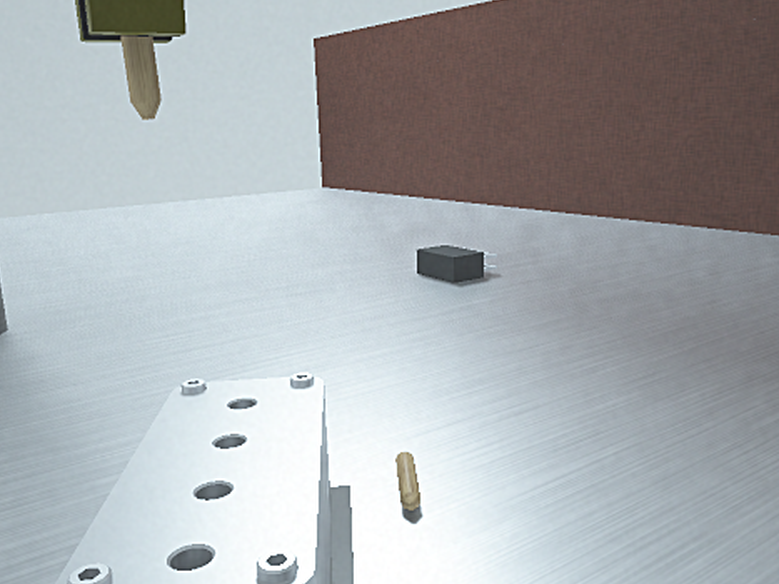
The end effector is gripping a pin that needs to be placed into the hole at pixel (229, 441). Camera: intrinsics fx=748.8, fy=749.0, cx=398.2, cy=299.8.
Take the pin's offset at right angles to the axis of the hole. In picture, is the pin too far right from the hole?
No
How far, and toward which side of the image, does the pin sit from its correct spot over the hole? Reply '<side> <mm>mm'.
left 9.3mm
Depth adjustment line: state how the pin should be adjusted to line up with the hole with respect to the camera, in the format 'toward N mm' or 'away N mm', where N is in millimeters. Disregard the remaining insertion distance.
toward 5.0 mm
